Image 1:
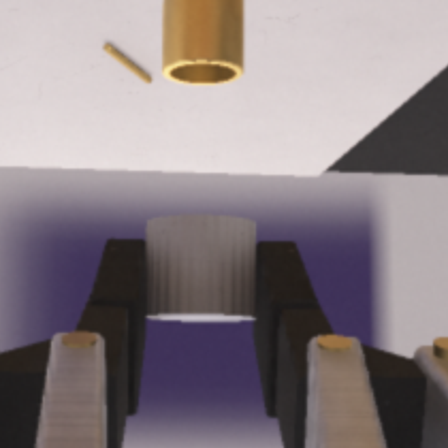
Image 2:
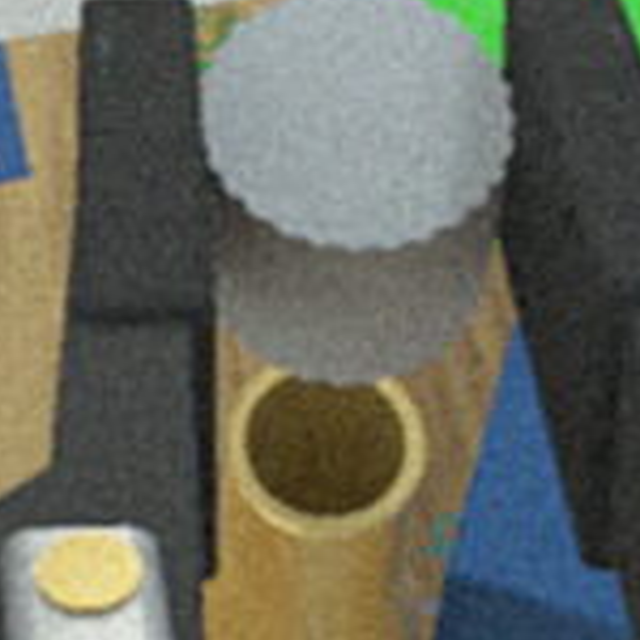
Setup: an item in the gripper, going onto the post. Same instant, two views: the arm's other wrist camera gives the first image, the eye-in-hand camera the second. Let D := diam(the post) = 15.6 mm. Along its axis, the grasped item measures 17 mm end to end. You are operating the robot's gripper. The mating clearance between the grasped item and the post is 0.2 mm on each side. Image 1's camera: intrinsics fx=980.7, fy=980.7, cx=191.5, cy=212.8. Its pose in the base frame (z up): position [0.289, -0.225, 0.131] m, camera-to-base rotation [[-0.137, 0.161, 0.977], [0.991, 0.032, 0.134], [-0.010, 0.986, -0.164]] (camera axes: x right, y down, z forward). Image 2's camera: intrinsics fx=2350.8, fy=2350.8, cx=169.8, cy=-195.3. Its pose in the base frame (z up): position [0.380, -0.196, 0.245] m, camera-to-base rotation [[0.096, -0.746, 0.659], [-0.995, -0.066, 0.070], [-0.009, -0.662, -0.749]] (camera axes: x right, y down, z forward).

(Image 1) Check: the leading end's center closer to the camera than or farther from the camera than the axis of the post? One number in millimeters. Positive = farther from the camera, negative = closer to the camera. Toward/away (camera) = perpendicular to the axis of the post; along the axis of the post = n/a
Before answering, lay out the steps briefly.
Image 1: leading end at (201, 223), post at (202, 73)
Image 2: leading end at (341, 253), post at (325, 441)
Let g be the gap along the axis, d the offset away from image 1's camera, and s the offset to the right in image 1
s ≈ 0.0 mm
In image 1 it looks 27.2 mm out along the axis: 0.95 g + 0.3 d = 27.2
In image 2 it looks 12.6 mm out along the axis: 0.45 g + 0.88 d - 0.16 s = 12.6
Solving: g = 28.8 mm, d = -0.4 mm
=> -0.4
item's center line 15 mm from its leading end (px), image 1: (200, 305)
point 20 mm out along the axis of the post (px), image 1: (201, 177)
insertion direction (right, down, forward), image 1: [0.01, -0.99, 0.16]
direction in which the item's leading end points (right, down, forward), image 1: [0.01, -0.99, 0.16]
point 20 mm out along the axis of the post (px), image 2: (336, 313)
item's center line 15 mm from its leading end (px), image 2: (353, 131)
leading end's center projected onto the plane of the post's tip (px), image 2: (325, 443)
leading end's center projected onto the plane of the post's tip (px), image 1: (202, 73)
